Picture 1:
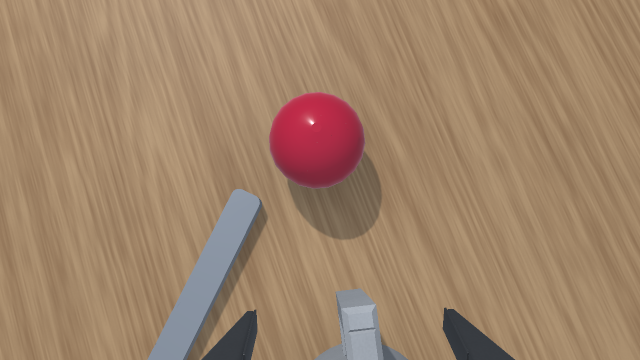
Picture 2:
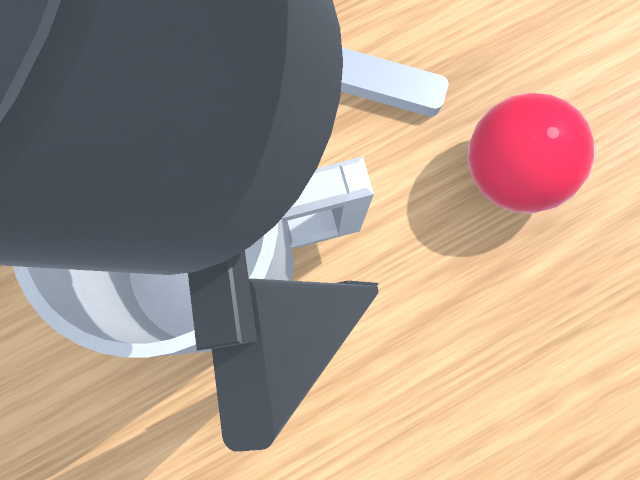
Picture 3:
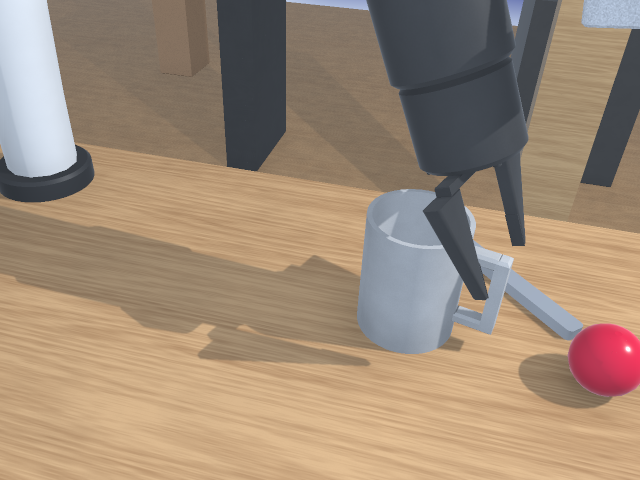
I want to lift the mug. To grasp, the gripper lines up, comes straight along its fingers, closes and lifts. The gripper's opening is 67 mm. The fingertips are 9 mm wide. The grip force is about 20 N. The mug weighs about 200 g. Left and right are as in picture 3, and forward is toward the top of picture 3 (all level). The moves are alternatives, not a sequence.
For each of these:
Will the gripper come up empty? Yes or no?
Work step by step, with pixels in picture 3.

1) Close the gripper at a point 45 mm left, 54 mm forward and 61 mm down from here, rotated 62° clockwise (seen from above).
Open fingertips: [368, 283] and [454, 291]
Their height above the table: 7 mm
Way in: clear.
The fingers overlap it by 23 mm from their tips.
They meet a corner or a slope.
That's too steep for friction to hold.
Answer: Yes

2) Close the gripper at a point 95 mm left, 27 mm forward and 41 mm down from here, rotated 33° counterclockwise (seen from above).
Open fingertips: [351, 318] and [349, 259]
Their height above the table: 28 mm
Way in: clear.
Between the pads: nothing. They close 4 mm to the side of it.
Answer: Yes

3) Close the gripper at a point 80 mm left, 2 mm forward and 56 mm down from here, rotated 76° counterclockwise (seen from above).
Open fingertips: [339, 302] and [407, 353]
Their height above the table: 13 mm
Way in: clear.
The fingers overlap it by 10 mm from their tips.
They meet a corner or a slope.
That's too steep for friction to hold.
Answer: Yes
